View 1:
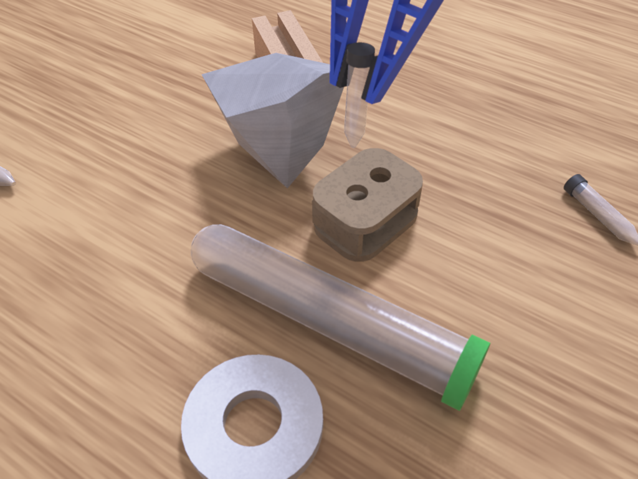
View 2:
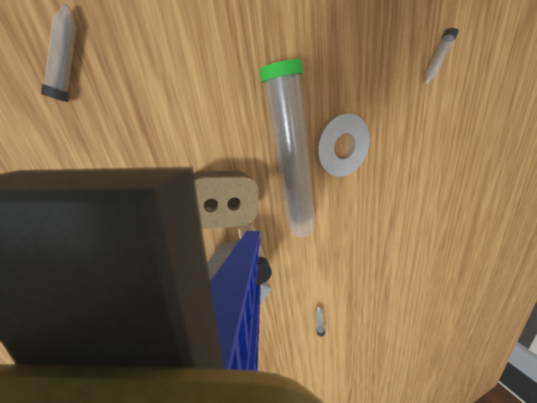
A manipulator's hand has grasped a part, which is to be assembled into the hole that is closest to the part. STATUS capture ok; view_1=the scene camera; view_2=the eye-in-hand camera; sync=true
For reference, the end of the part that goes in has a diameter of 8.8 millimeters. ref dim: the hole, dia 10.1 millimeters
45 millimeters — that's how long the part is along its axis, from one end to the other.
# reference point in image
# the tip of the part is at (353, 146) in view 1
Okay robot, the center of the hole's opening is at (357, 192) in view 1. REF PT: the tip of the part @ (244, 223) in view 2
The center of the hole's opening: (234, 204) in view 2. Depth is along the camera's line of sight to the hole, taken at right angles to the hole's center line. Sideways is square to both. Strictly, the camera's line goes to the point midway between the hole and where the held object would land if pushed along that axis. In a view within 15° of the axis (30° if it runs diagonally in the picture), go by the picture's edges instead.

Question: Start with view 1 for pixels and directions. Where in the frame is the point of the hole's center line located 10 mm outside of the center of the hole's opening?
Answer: (358, 176)
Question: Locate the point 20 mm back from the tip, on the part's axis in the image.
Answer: (356, 106)
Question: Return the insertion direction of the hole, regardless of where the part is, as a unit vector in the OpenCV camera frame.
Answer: [0.01, 0.63, 0.78]
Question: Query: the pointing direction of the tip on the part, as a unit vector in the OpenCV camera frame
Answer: [-0.03, 0.71, 0.70]
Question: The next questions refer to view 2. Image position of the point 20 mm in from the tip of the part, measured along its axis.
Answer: (249, 241)
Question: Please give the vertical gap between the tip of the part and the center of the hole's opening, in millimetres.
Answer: 27
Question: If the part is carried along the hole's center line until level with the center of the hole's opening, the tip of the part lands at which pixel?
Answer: (234, 208)
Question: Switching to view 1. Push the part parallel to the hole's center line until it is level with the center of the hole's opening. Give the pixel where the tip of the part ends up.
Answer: (351, 189)
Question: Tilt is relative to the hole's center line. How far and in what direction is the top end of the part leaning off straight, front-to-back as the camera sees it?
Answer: 7° away from the camera
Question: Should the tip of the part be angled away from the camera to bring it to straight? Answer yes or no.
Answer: yes
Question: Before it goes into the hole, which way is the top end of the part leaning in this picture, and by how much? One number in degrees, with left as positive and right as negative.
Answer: -2°
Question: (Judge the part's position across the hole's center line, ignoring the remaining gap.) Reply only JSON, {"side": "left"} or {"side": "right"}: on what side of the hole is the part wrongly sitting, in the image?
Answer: {"side": "left"}
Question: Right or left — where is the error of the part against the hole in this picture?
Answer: Left
